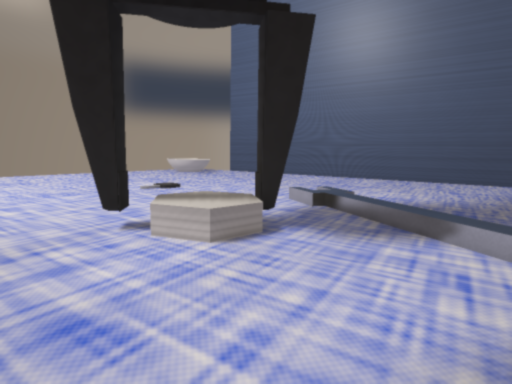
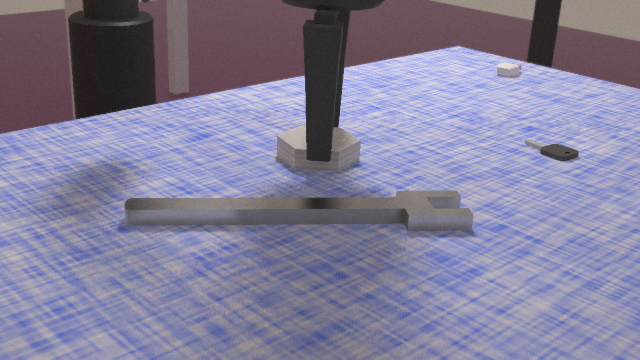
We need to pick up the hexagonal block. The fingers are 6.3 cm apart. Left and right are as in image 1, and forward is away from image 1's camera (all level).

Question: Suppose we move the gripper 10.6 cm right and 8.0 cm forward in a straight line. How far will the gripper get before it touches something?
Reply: About 1.6 cm
